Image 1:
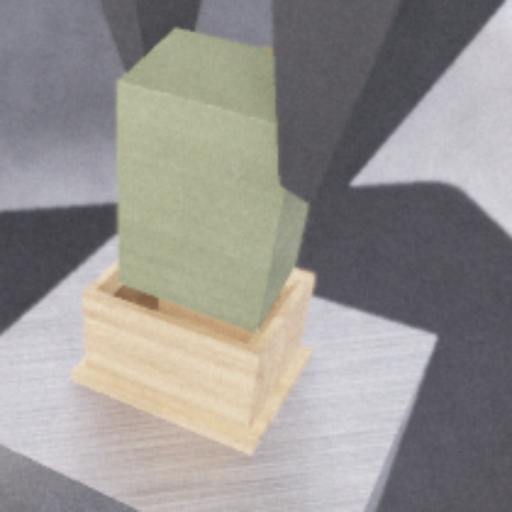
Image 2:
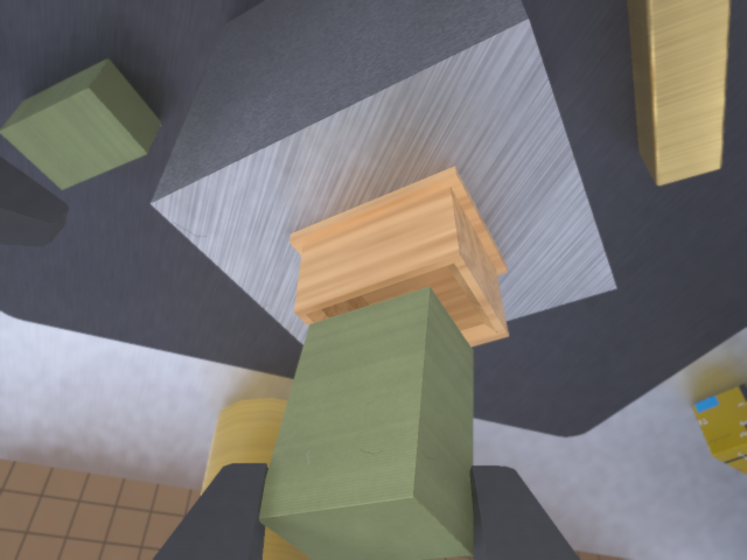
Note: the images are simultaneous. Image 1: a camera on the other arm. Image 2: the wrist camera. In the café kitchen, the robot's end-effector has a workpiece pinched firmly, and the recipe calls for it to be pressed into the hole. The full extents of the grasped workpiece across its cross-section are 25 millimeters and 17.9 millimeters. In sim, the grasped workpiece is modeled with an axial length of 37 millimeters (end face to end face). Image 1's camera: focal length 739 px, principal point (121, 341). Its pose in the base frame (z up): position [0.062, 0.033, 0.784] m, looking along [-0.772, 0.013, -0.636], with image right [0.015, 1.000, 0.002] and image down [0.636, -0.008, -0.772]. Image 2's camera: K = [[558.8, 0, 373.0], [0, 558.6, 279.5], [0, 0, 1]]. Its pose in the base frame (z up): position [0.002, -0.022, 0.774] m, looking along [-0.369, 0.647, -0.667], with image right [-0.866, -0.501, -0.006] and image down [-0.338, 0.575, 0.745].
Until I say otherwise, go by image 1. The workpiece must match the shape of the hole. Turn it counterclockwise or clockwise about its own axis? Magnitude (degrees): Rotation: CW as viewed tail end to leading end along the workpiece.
clockwise, 2°
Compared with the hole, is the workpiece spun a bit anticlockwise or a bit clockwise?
anticlockwise
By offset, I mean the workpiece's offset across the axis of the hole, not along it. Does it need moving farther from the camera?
Yes.
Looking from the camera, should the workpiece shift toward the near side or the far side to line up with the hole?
Far side
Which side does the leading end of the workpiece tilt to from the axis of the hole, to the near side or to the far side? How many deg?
far side, 8°
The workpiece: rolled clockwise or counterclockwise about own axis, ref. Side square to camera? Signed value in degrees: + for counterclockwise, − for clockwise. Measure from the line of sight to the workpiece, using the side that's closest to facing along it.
-20
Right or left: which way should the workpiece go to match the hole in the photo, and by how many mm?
Left, 1.0 mm
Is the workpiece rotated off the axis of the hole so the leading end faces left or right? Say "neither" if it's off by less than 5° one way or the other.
neither
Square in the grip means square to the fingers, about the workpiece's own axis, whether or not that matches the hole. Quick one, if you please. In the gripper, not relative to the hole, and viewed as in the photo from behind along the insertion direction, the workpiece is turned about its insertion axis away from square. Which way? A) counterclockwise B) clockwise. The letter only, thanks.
A
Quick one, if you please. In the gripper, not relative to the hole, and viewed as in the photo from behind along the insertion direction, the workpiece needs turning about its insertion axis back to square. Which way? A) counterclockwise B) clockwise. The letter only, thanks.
B
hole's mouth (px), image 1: (200, 283)
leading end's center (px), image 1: (207, 275)
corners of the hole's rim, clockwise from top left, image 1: (110, 287), (161, 238), (289, 278), (247, 335)
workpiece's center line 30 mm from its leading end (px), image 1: (225, 119)
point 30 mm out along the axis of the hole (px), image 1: (214, 119)
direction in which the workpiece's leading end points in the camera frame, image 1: [0.00, 0.67, 0.74]
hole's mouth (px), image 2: (404, 324)
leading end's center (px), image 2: (391, 336)
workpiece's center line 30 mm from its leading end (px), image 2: (369, 490)
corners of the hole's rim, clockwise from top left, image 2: (319, 317), (448, 273), (485, 331), (368, 366)
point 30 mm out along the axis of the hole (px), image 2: (409, 478)
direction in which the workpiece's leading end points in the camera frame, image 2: [0.13, -0.69, 0.72]
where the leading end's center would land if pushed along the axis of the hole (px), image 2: (390, 322)
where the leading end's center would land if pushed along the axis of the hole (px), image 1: (205, 291)
